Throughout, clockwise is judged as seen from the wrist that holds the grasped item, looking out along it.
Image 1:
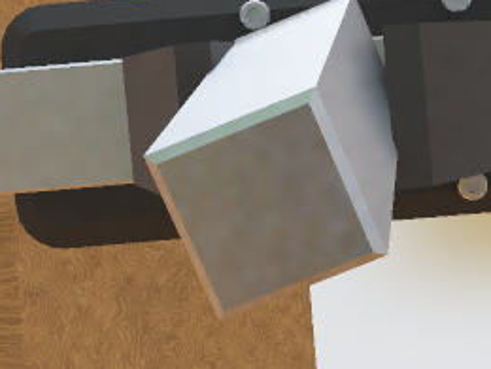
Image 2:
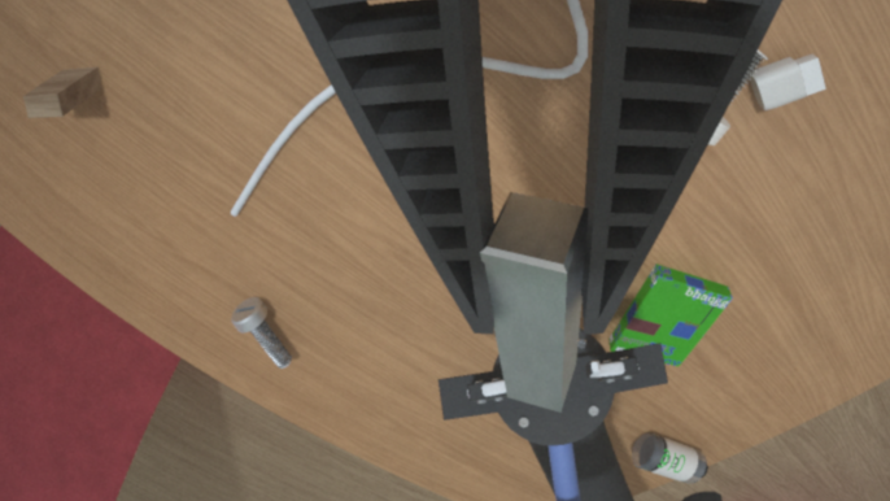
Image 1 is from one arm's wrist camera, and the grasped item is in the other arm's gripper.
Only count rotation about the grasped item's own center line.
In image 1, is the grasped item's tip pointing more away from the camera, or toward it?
toward

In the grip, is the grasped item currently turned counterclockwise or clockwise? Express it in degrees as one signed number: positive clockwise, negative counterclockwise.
17
